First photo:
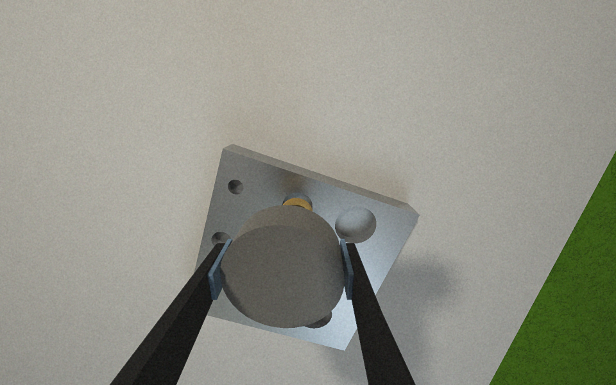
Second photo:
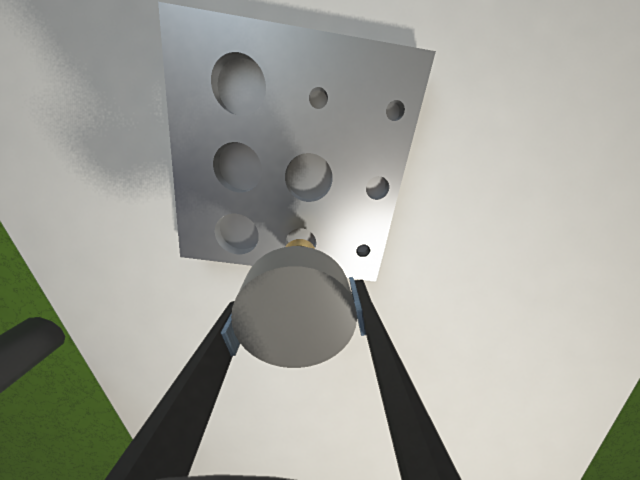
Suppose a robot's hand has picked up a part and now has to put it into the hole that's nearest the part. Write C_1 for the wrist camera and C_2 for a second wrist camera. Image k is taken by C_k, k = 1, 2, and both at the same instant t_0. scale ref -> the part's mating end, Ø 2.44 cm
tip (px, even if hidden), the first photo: x=296, y=212
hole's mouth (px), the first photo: x=297, y=206
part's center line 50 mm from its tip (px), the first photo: x=288, y=249
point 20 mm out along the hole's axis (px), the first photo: x=296, y=217
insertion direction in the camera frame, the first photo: [0.00, -0.34, 0.94]
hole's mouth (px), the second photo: x=301, y=242
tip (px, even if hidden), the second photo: x=299, y=253
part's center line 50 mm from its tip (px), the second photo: x=297, y=290
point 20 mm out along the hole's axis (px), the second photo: x=299, y=253
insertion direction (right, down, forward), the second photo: [0.00, -0.37, 0.93]
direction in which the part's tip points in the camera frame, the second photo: [-0.05, -0.36, 0.93]
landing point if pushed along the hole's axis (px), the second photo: x=301, y=245
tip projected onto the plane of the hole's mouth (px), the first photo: x=297, y=204
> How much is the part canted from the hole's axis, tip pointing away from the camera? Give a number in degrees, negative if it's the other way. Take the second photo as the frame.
1
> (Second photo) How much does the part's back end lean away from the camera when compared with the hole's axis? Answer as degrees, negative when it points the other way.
-1
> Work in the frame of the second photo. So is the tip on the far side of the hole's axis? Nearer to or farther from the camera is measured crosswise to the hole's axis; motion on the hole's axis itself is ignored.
yes
